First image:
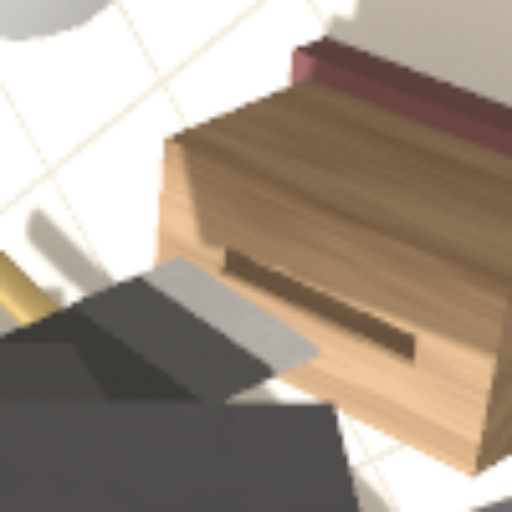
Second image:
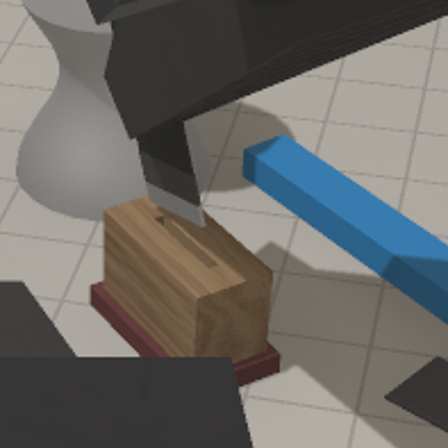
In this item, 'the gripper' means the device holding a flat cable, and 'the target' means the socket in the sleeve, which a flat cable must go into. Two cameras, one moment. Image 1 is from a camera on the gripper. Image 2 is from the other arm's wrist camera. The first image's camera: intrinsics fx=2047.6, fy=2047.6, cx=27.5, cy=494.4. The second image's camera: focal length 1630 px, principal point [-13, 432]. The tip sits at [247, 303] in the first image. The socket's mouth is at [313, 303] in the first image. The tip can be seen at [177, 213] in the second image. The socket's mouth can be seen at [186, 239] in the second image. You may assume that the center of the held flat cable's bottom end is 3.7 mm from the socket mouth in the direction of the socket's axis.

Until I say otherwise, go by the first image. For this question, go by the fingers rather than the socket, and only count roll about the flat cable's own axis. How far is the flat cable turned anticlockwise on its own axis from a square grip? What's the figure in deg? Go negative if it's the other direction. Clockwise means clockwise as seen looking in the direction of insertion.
-0.8
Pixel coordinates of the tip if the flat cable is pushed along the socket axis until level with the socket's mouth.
[280, 287]
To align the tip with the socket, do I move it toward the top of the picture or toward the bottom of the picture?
Down
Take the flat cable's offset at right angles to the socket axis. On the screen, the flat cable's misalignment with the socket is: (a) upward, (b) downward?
(a) upward
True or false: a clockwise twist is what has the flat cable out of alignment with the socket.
False
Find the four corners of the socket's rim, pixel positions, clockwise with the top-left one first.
[223, 248], [414, 338], [410, 362], [220, 271]
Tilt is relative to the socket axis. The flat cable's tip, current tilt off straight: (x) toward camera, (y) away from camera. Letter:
x
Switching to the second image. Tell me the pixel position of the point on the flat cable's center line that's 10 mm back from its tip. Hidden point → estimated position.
[165, 161]
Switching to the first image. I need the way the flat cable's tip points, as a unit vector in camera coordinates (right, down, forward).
[0.84, -0.40, 0.38]
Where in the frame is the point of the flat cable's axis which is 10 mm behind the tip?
[135, 354]
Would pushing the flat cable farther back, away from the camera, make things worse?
Yes
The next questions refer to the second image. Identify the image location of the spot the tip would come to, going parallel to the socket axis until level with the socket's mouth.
[176, 230]
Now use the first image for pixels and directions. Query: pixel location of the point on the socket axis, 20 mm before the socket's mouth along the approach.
[126, 401]
